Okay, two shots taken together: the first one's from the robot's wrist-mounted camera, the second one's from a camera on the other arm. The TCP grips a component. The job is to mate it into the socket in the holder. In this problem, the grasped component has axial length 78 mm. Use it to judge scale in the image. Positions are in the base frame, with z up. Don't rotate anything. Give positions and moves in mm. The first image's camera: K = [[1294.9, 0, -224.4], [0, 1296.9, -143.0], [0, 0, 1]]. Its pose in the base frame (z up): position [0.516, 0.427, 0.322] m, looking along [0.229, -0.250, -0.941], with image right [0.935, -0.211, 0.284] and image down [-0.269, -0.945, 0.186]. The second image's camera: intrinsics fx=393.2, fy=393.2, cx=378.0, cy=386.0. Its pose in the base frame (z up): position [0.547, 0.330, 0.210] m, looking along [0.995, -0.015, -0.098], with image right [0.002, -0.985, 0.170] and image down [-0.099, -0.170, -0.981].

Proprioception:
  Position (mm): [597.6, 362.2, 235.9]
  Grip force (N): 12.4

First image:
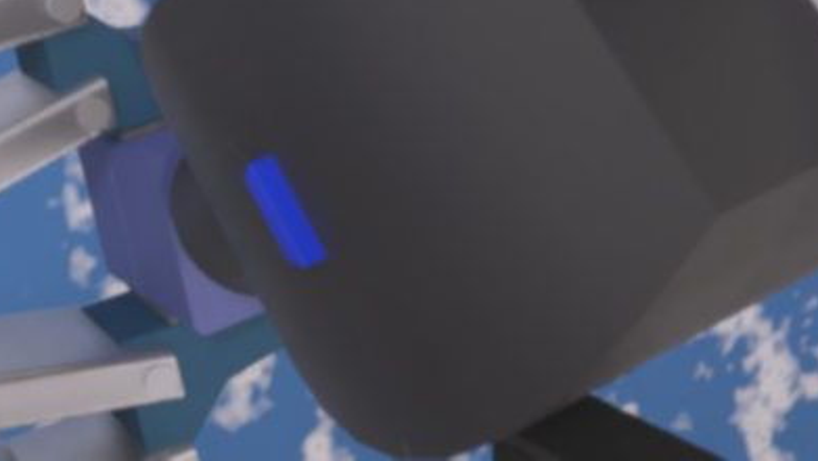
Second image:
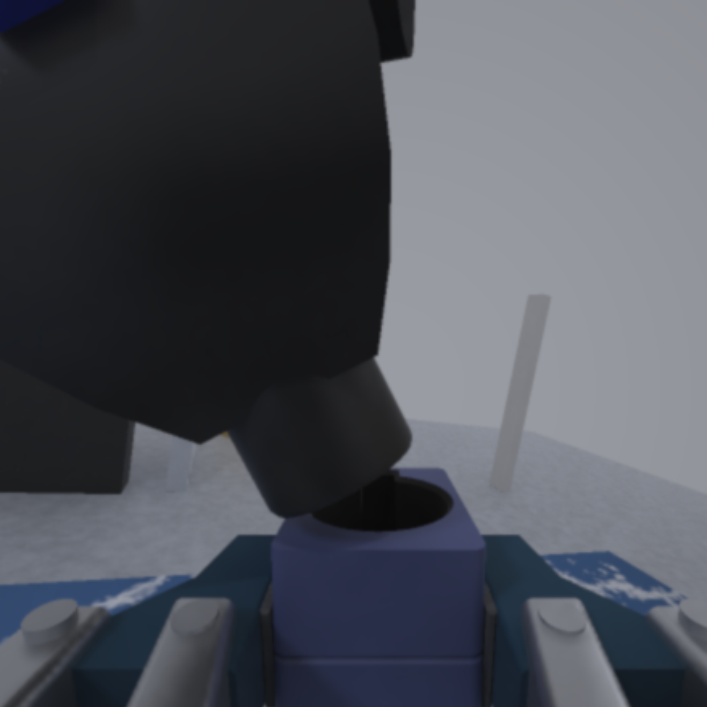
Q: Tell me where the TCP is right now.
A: [597.6, 362.2, 235.9]
